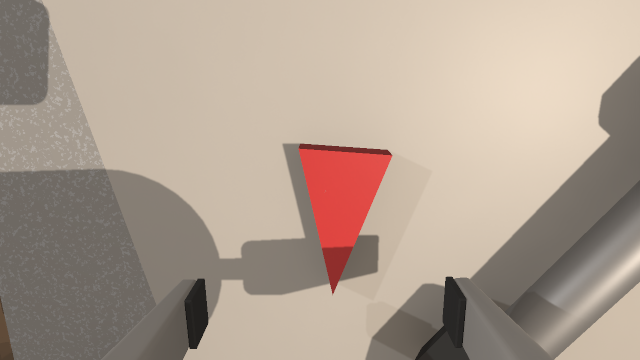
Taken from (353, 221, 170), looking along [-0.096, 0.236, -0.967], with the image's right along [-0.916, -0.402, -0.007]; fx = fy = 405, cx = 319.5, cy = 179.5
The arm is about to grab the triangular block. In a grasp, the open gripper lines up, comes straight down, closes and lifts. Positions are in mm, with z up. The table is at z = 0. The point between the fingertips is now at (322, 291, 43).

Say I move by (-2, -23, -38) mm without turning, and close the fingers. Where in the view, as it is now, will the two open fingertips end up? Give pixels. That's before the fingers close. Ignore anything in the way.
(254, 210) and (448, 209)

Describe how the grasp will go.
It's held firmly, and lifts cleanly.

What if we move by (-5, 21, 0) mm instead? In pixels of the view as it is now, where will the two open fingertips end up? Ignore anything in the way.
(200, 353) and (427, 351)

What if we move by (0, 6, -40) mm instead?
(227, 262) and (412, 261)

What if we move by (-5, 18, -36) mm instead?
(227, 293) and (412, 291)
